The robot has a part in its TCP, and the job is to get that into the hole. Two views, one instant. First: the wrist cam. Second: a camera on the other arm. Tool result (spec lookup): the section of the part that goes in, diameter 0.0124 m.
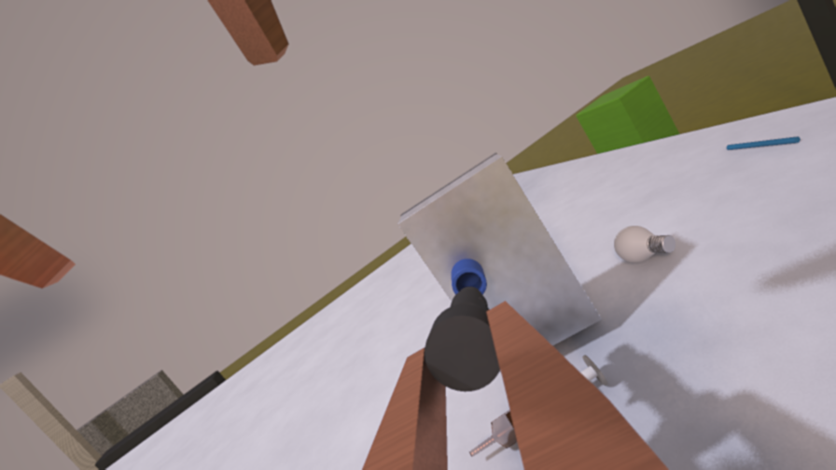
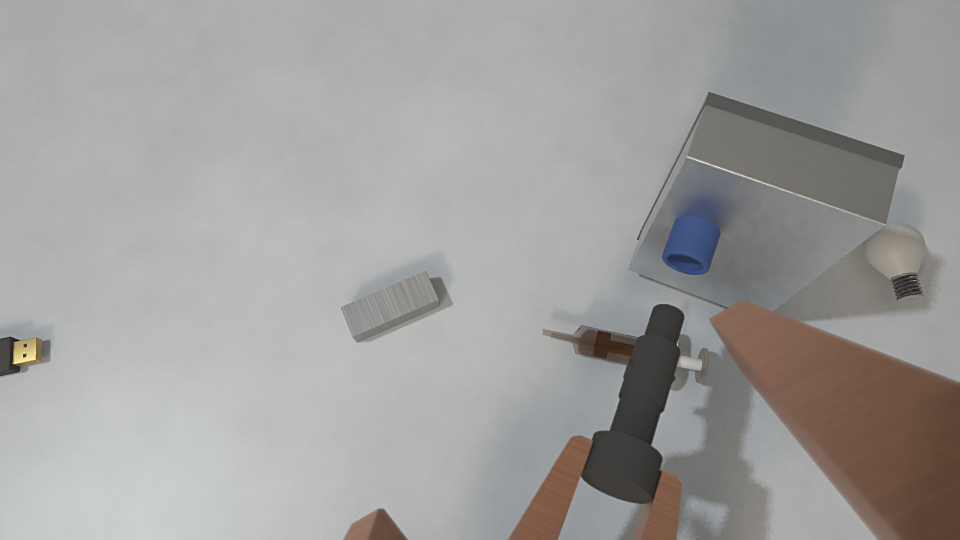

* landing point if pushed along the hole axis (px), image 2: [686, 262]
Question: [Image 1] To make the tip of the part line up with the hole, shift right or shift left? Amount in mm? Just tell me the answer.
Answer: right, 0.7 mm
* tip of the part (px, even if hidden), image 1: [470, 298]
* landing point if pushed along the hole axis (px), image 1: [467, 282]
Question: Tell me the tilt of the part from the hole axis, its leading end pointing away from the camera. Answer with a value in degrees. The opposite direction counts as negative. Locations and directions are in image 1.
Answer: 10
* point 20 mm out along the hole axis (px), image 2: [669, 307]
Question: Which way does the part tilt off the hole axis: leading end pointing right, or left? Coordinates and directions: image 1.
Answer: right
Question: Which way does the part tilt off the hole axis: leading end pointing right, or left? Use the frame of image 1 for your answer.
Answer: right
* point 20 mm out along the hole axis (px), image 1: [471, 299]
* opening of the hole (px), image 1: [469, 284]
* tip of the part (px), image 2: [668, 312]
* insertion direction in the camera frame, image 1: [0.06, -0.24, 0.97]
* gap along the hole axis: 22.8 mm
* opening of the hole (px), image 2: [684, 263]
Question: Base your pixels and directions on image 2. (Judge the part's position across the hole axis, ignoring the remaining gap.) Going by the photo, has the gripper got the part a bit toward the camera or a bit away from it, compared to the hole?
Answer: A bit toward the camera, 1.7 mm.
